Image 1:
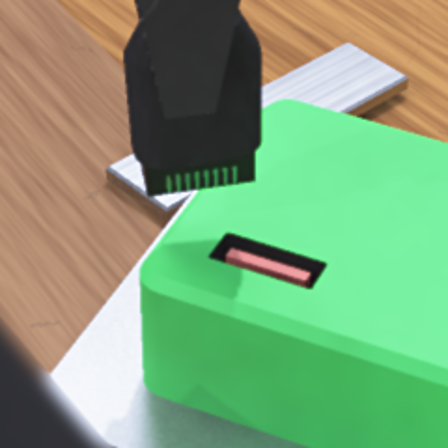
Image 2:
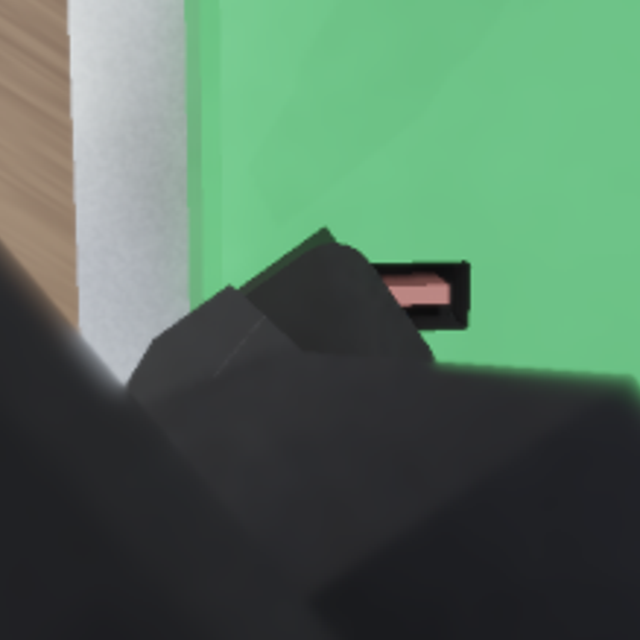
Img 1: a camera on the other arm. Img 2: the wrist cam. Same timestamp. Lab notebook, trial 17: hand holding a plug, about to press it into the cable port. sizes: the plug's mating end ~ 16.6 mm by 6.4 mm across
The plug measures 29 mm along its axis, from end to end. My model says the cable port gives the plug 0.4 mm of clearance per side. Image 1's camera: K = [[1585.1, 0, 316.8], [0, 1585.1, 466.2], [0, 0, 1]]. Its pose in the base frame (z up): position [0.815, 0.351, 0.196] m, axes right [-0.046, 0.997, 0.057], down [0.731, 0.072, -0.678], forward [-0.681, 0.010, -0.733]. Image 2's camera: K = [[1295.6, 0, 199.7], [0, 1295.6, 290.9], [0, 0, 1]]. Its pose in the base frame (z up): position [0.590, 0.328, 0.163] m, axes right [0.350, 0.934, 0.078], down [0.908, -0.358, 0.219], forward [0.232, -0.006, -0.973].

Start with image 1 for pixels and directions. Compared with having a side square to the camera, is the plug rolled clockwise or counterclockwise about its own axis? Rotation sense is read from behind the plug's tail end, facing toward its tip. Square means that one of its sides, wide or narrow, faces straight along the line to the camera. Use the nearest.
Counterclockwise
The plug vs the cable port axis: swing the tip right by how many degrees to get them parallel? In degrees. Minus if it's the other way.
-2
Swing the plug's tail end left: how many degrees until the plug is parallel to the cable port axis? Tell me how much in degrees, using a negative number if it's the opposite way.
-2
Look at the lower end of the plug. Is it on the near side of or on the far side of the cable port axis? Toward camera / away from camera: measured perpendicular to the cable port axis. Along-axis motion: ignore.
Far side
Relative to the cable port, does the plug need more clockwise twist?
Yes.
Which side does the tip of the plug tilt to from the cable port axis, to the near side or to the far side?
Far side
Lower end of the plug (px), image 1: (198, 176)
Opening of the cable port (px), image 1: (268, 260)
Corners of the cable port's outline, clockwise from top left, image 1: (226, 231), (329, 263), (311, 290), (207, 257)
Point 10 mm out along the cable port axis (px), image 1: (270, 208)
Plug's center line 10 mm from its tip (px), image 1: (196, 126)
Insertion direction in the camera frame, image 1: [-0.06, 0.68, 0.73]
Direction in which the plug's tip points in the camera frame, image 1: [-0.03, 0.59, 0.81]
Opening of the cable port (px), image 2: (384, 298)
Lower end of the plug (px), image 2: (270, 304)
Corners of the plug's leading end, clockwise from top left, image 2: (176, 331), (325, 224), (363, 277), (217, 381)
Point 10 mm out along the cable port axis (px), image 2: (408, 322)
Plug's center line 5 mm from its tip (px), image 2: (278, 324)
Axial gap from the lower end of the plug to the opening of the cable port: 10.1 mm
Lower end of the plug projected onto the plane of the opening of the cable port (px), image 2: (256, 280)
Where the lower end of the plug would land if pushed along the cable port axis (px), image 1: (198, 228)
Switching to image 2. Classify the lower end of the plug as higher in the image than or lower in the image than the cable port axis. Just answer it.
Higher
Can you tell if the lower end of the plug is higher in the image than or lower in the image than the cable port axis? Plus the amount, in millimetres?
2.0 mm higher
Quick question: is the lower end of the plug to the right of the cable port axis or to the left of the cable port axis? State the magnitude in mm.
12.9 mm left
